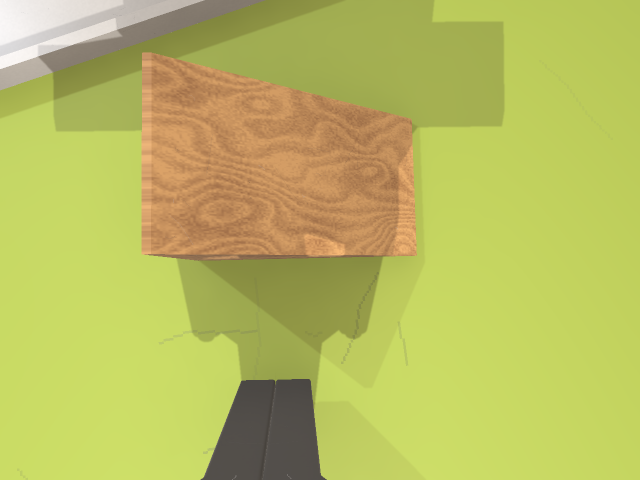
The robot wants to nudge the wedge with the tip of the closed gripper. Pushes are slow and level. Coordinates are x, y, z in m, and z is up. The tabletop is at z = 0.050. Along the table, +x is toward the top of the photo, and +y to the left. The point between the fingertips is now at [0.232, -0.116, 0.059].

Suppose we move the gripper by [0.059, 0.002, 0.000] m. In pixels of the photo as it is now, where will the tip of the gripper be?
[270, 211]

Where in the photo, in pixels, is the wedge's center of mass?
[269, 180]

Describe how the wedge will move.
It slides along with almost no turn.

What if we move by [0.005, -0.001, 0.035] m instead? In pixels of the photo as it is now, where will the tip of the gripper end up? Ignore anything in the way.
[268, 444]
